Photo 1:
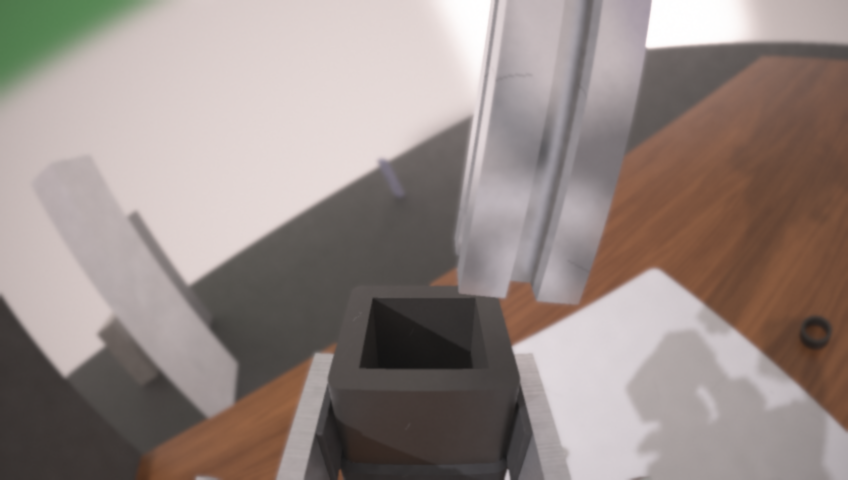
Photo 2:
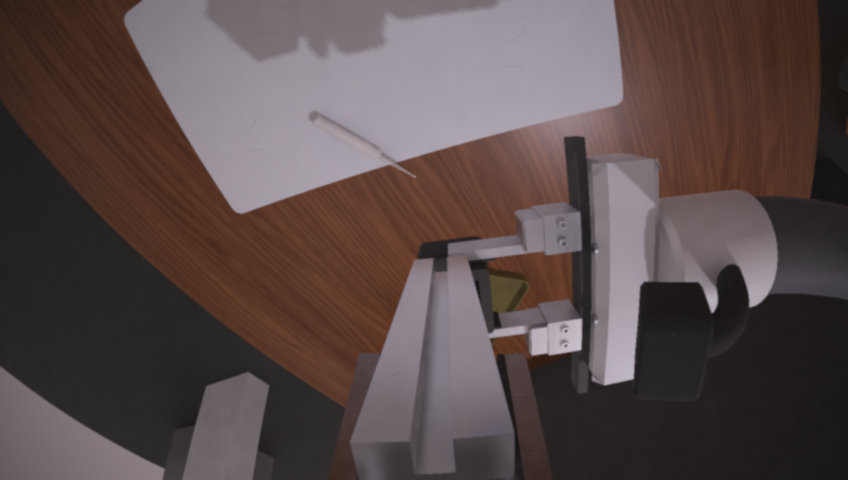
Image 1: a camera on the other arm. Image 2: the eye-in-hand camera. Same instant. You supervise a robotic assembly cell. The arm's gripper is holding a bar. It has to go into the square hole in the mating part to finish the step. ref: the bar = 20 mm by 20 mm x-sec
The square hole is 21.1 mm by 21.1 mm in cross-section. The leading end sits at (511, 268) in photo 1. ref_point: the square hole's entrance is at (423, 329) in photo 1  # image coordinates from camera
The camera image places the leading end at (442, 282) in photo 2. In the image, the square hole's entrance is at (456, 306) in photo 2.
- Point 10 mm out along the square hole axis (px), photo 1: (423, 282)
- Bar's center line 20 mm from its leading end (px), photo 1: (535, 160)
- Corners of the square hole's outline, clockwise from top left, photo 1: (372, 297), (475, 297), (489, 368), (358, 368)
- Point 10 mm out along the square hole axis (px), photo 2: (457, 316)
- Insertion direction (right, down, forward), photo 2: [0.05, -0.27, 0.96]
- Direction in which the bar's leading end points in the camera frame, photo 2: [0.05, -0.15, 0.99]
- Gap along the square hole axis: 10.6 mm
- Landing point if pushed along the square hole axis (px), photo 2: (442, 273)
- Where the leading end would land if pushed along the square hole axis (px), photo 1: (505, 316)
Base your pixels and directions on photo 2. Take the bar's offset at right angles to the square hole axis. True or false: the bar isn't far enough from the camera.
True
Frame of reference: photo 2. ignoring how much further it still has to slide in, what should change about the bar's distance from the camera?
make it farther
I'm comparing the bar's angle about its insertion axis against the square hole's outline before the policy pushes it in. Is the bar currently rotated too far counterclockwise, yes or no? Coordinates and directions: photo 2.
No.
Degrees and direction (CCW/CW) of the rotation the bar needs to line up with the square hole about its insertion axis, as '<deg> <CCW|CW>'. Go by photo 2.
2 CCW
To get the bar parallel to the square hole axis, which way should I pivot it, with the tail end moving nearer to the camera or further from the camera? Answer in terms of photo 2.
Further
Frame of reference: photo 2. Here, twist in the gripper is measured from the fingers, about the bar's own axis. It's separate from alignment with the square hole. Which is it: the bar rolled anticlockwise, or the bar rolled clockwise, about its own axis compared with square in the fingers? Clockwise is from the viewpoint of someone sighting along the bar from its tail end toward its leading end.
Anticlockwise
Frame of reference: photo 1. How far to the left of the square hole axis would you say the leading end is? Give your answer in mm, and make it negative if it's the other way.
-15.0
